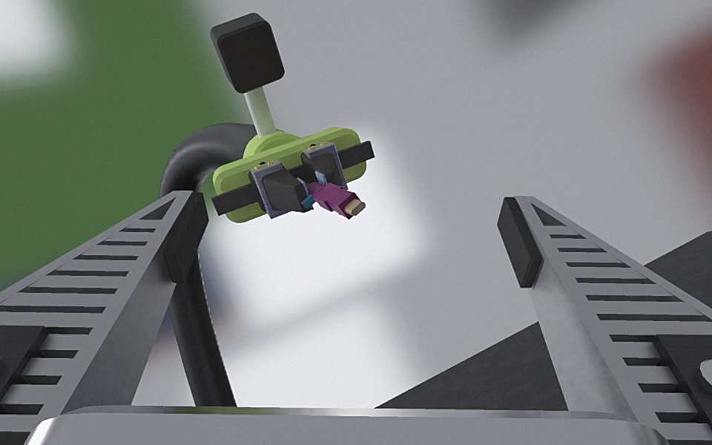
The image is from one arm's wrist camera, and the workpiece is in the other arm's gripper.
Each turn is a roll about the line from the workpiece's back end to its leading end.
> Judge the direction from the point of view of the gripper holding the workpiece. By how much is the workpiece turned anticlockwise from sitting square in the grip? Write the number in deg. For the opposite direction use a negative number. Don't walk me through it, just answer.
-19.0

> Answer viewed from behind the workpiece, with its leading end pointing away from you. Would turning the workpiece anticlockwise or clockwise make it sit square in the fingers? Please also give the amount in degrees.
19.0° anticlockwise

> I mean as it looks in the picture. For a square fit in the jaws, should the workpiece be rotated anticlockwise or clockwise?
clockwise
